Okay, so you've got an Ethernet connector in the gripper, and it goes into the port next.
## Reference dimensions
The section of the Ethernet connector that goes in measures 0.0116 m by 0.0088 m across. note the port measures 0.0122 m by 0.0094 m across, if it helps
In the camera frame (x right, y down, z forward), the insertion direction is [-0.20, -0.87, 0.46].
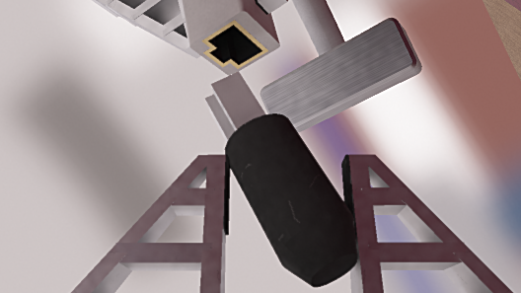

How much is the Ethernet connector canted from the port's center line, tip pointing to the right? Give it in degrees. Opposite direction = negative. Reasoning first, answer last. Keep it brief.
Tip at (229, 94)
30 mm back along its center line: (292, 200)
If it were straight, that would be at (255, 220)
The difference has a component of 39.9 px to the right
At about 5.24 px/mm, that's 39.9 / 5.24 = 7.6 mm
Its back end leans asin(7.6 / 30) = 15° that way, so its tip points to the left
=> -15
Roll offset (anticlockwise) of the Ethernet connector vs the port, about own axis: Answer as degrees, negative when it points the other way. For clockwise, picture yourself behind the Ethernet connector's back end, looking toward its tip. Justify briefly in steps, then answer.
Across its tip, its midline runs from (211, 102) to (247, 86)
Matched to the port, that would run from (215, 107) to (243, 81)
So it's rolled about 27° clockwise
=> -27
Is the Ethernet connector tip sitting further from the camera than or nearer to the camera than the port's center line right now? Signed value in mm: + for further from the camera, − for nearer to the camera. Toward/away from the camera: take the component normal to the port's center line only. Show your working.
Tip at (229, 94), port at (236, 46)
Gap along the axis ≈ 11.3 mm
Pushed straight in, it lands at (221, 54)
Its miss has a component of 5.6 px further from the camera
Scale that way ≈ 2.86 px/mm
Offset = 5.6 / 2.86 = 2.0 mm
=> 2.0
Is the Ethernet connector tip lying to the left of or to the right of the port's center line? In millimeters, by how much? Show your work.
Tip at (229, 94), port at (236, 46)
Gap along the axis ≈ 11.3 mm
Pushed straight in, it lands at (221, 54)
Its miss has a component of 16.6 px to the left
Scale that way ≈ 4.34 px/mm
Offset = 16.6 / 4.34 = 3.8 mm
=> Left, 3.8 mm
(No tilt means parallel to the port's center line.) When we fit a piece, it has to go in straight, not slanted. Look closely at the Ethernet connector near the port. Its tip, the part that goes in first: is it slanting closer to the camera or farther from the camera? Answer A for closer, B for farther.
B
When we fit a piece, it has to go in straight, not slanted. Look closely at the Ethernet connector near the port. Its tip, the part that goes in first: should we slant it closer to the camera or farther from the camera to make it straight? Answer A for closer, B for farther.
A
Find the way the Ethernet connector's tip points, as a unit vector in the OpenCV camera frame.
[-0.43, -0.73, 0.53]
